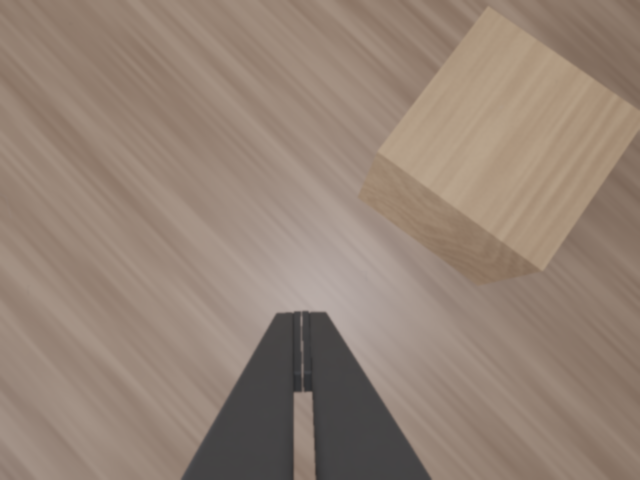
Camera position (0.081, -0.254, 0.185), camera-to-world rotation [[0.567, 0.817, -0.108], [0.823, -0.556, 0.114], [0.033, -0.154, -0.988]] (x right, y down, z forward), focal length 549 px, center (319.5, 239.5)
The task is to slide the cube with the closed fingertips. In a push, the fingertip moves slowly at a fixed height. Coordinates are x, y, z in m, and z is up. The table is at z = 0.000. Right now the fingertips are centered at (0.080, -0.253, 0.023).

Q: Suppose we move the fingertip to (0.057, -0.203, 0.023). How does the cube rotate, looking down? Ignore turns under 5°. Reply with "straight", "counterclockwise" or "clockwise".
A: clockwise

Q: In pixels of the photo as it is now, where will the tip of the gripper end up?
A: (395, 164)
